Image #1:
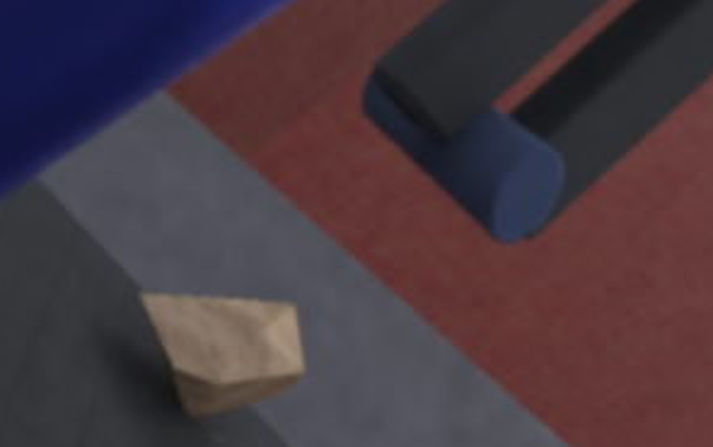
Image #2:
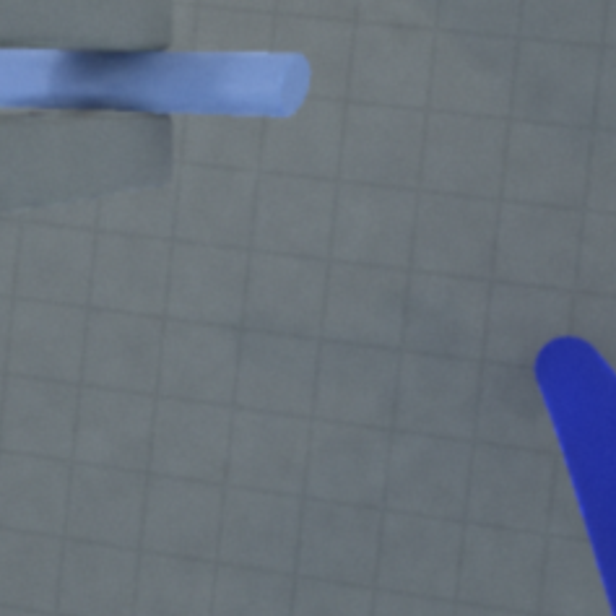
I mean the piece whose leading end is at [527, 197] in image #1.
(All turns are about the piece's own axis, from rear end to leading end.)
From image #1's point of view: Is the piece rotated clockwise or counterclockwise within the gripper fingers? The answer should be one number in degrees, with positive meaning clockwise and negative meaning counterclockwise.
-19.0
